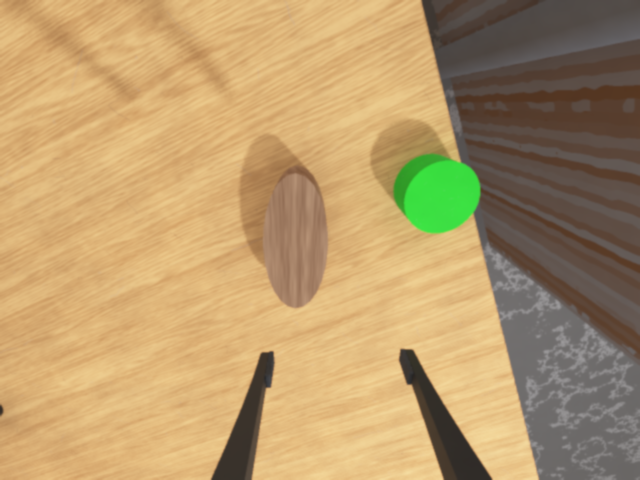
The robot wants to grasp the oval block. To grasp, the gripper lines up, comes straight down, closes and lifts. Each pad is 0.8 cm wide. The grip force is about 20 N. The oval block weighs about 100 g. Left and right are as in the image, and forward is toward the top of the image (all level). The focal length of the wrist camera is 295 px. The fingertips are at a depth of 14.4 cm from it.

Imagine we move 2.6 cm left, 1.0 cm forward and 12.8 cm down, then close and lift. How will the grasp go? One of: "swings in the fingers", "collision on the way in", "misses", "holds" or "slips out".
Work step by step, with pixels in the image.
Open fingertips: (261, 233) and (331, 232)
Their height above the table: 1.9 cm
Way in: clear.
The fingers overlap it by 1.4 cm from their tips.
Width at the pads: 5.3 cm
Once gripped, the pads press on it head-on.
Weight: about 100 g
Center of mass: (296, 239), 0.7 cm horizontally from the middle of where it's gripped
The pads can hold that.
Answer: holds

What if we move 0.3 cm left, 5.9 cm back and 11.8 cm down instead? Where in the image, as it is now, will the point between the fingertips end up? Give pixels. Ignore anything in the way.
(322, 304)

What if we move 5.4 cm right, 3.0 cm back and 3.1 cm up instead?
(462, 457)

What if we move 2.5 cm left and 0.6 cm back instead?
(286, 365)

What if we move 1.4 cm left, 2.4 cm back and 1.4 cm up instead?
(307, 416)

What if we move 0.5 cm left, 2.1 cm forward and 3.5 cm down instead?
(323, 279)

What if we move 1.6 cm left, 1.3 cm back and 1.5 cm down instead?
(305, 352)

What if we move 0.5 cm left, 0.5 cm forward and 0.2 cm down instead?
(326, 344)

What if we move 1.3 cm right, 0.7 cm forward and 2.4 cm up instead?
(372, 385)
